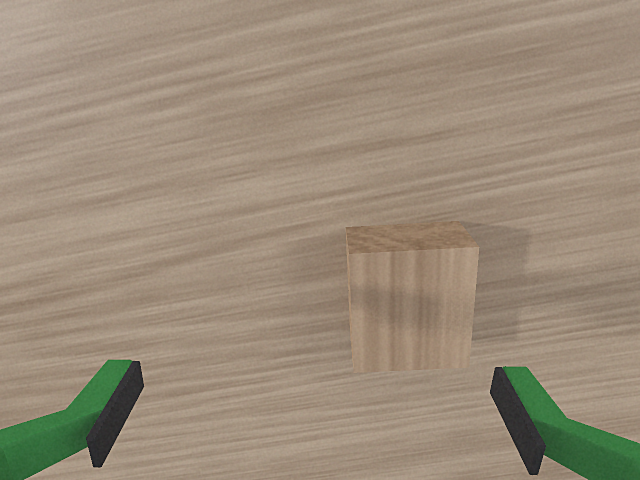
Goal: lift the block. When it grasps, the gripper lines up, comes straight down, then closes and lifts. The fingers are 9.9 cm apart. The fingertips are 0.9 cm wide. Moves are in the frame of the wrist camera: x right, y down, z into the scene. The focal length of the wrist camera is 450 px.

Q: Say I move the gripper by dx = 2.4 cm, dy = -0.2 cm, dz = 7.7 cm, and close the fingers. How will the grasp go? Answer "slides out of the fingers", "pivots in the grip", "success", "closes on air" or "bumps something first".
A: success

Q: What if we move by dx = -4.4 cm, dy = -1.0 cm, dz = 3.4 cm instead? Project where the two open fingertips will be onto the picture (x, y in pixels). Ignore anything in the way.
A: [58, 316] and [334, 321]
